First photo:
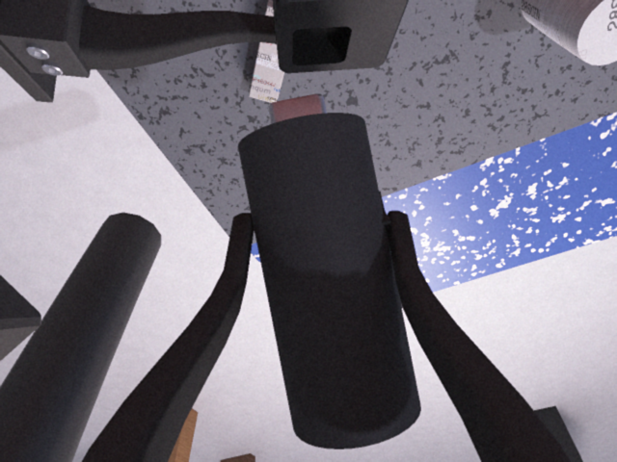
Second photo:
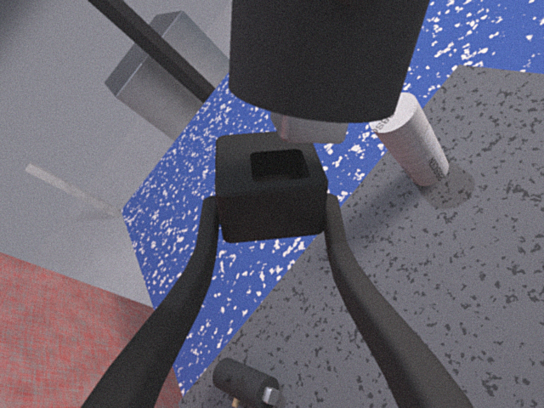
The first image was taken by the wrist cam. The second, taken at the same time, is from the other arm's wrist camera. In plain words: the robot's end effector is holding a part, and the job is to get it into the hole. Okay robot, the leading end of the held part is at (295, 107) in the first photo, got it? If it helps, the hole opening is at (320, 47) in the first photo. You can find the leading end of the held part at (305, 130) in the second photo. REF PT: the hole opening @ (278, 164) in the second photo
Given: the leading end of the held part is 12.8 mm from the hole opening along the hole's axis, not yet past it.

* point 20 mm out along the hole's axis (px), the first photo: (329, 121)
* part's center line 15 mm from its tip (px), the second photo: (318, 56)
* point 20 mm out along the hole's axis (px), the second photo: (277, 86)
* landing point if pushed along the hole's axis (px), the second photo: (303, 179)
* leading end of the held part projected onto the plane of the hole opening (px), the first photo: (290, 61)

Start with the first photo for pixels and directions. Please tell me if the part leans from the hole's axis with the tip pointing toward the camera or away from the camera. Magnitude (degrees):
toward, 9 degrees

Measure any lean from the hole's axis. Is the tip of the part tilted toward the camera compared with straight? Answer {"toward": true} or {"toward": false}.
{"toward": true}

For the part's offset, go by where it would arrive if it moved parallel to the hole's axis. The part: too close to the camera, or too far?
Too far

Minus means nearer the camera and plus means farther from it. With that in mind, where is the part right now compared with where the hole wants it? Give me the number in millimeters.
+4.3 mm

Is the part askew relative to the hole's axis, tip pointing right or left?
left

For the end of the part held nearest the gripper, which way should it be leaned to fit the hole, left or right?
left

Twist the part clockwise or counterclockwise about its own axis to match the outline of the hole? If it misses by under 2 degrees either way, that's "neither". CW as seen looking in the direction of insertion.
clockwise

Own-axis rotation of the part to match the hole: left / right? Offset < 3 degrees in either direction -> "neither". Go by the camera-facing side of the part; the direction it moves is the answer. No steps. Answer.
right

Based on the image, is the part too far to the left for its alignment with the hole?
Yes

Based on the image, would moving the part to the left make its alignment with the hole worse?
Yes

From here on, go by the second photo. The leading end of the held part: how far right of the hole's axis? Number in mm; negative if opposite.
6.2

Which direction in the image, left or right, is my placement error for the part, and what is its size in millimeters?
Right, 6.2 mm

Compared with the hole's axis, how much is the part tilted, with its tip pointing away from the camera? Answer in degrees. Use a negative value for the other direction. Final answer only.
-7

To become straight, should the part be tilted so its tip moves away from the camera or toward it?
It should be tilted so its tip moves away from the camera.
